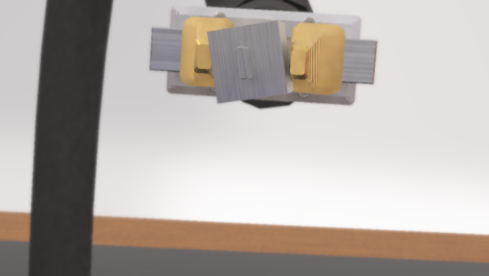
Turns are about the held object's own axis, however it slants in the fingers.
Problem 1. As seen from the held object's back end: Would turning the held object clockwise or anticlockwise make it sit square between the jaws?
Anticlockwise
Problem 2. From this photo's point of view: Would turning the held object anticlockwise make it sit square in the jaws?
No
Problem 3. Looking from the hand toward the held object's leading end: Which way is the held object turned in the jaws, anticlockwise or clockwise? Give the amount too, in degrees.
12° clockwise
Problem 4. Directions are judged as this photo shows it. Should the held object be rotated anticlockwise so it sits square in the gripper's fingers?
No
